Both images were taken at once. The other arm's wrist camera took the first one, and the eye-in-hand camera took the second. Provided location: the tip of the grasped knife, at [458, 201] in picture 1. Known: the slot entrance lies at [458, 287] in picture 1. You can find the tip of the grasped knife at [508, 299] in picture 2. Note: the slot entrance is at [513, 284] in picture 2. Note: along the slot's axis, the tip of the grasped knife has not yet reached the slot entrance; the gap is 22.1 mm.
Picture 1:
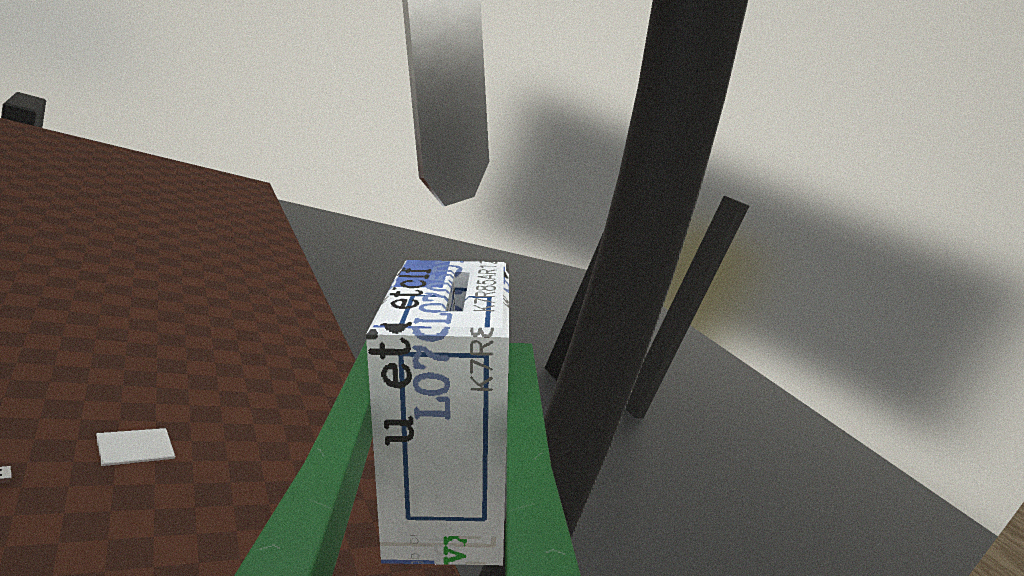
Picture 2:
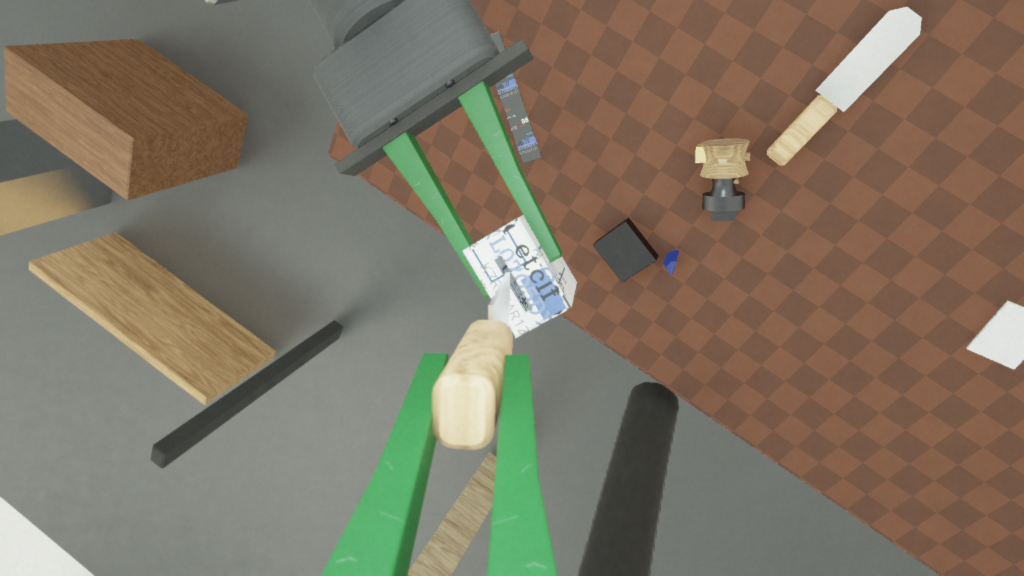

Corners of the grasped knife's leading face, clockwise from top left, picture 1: [442, 206], [471, 196], [474, 196], [444, 206]
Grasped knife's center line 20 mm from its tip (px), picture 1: [452, 118]
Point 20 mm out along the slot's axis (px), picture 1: [457, 212]
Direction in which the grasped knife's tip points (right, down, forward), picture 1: [0.04, 0.94, 0.34]
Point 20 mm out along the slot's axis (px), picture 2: [506, 293]
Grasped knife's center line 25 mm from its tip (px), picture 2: [503, 312]
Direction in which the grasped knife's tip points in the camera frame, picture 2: [0.08, -0.18, 0.98]
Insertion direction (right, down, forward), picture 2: [0.15, -0.20, 0.97]
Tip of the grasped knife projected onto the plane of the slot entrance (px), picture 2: [515, 289]
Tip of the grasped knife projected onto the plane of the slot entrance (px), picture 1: [459, 284]
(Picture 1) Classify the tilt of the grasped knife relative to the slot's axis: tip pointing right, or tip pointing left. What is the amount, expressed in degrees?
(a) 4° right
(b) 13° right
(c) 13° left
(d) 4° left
a
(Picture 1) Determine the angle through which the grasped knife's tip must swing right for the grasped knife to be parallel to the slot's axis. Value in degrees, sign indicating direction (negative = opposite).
-4
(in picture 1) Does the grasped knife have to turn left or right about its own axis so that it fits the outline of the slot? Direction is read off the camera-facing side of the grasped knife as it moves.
Right
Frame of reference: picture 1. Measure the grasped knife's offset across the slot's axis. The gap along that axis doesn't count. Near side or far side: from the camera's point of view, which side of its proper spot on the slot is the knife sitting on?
Far side
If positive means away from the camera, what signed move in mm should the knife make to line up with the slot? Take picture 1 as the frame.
-2.6 mm
